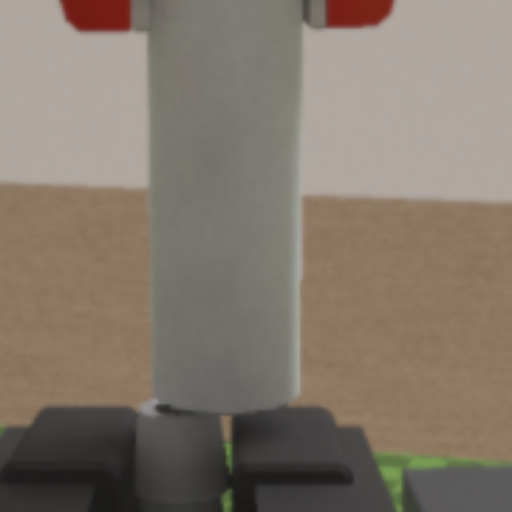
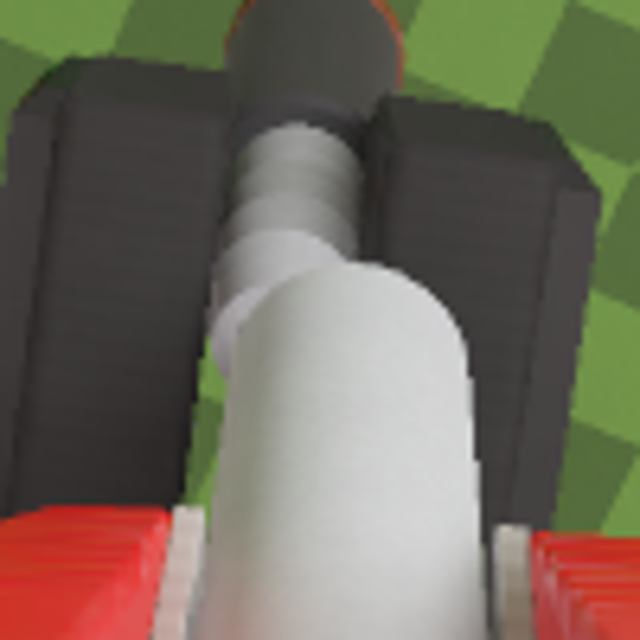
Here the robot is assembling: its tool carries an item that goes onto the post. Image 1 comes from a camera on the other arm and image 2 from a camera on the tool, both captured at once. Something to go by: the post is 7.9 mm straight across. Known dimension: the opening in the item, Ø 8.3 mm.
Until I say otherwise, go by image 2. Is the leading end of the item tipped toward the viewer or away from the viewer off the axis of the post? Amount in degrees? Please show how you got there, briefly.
If it were straight, the item would be seen about 19° from end-on
It's seen about 19° from end-on
Its back end leans 19 - 19 = 0°
Final answer: 0 degrees

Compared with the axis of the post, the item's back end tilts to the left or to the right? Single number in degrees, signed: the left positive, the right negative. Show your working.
Leading end at [348, 375]
20 mm back along its center line: [344, 532]
If it were straight, that would be at [339, 528]
The difference has a component of 5.9 px to the right
At about 23.95 px/mm, that's 5.9 / 23.95 = 0.2 mm
Its back end leans asin(0.2 / 20) = 1° that way, so its leading end points to the left
Final answer: -1

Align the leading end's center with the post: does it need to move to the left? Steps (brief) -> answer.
Leading end at [348, 375], post at [276, 345]
Gap along the axis ≈ 1.2 mm
Pushed straight on, it lands at [349, 366]
Its miss has a component of 74.8 px to the right
Scale that way ≈ 20.89 px/mm
Offset = 74.8 / 20.89 = 3.6 mm
Final answer: Yes
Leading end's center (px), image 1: [225, 393]
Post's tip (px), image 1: [179, 407]
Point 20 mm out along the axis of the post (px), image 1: [173, 149]
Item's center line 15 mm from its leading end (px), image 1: [225, 201]
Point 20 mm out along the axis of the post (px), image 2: [256, 493]
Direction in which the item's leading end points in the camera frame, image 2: [0.03, -0.29, 0.96]
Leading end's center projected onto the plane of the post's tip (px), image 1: [225, 408]
